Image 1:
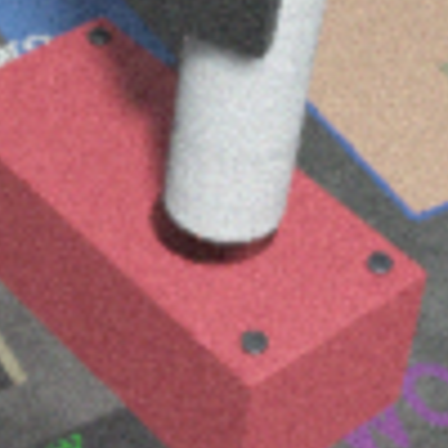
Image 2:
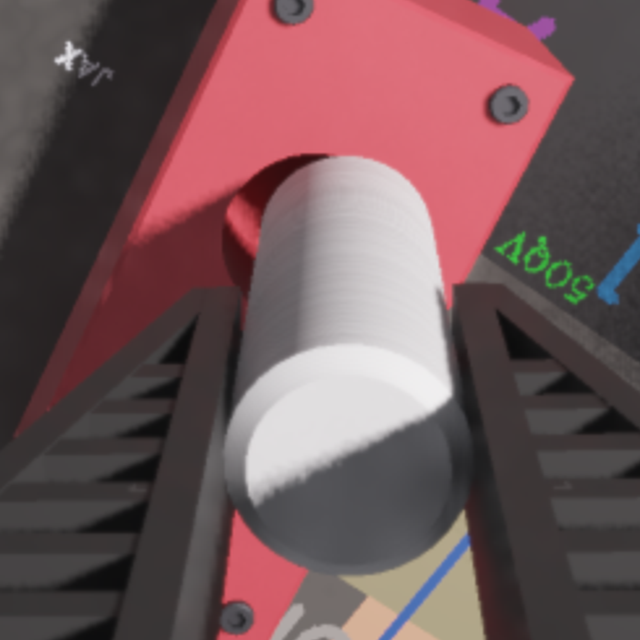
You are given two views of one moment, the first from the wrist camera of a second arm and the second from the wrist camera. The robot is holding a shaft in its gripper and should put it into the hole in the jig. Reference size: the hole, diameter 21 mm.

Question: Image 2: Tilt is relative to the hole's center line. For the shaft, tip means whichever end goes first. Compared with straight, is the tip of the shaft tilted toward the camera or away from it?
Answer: The tip is tilted 3° away from the camera.

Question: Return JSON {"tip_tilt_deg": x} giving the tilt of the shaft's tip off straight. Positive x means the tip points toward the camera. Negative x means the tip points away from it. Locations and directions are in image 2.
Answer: {"tip_tilt_deg": -3}

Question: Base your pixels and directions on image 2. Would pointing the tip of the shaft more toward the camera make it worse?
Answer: No

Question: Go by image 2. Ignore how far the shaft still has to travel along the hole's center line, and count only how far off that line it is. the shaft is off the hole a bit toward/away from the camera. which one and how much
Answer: toward, 1.8 mm

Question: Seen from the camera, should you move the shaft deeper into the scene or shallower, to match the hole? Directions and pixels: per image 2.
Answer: Deeper

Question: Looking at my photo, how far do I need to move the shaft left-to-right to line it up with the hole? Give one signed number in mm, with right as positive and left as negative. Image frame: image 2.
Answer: -3.8 mm

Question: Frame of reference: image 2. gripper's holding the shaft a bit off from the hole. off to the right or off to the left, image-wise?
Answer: to the right

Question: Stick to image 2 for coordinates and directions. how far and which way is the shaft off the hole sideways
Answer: 3.8 mm right

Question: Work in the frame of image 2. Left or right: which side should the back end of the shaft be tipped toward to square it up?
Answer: Right

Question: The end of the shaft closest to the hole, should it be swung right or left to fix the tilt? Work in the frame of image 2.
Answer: It should be swung left.
